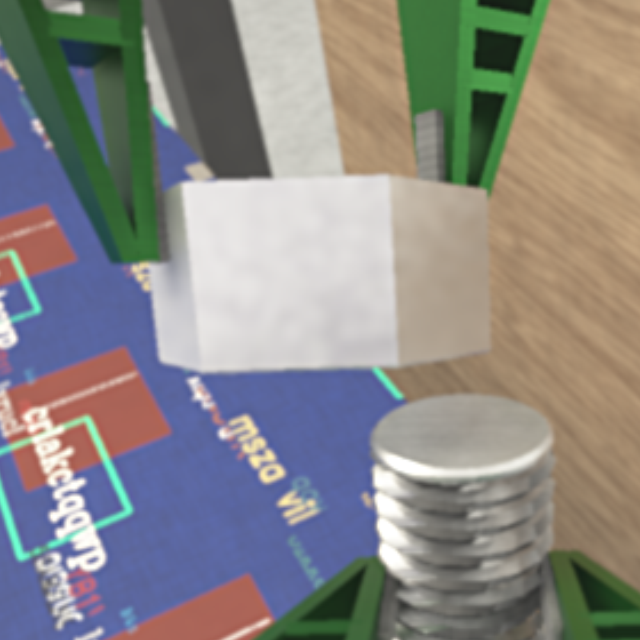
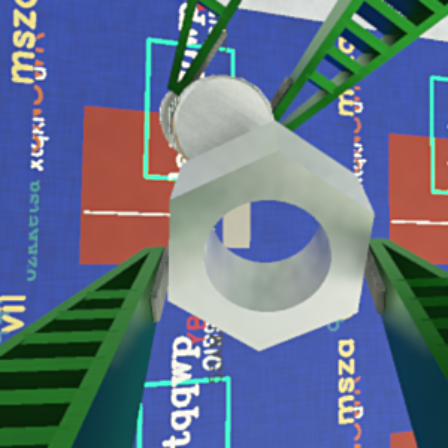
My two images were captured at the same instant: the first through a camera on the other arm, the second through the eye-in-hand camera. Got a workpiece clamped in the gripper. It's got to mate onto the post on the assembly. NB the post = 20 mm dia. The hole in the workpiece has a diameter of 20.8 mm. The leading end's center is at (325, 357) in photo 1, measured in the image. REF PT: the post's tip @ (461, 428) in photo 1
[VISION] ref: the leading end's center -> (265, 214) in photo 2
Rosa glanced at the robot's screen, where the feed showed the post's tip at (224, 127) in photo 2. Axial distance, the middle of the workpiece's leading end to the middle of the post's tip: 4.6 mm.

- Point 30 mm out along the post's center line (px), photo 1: (451, 116)
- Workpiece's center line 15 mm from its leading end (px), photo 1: (315, 215)
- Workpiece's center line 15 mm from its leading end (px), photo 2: (267, 252)
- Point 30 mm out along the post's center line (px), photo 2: (247, 135)
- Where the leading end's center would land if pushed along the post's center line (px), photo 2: (261, 210)
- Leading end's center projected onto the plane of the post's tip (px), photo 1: (329, 396)

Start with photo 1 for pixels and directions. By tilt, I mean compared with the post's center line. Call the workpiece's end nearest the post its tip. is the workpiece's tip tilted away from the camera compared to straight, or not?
no

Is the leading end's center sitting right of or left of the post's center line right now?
Left

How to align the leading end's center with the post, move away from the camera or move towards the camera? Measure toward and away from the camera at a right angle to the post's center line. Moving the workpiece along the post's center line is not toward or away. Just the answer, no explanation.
Towards

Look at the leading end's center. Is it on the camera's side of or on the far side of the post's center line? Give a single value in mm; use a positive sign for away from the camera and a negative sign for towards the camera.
11
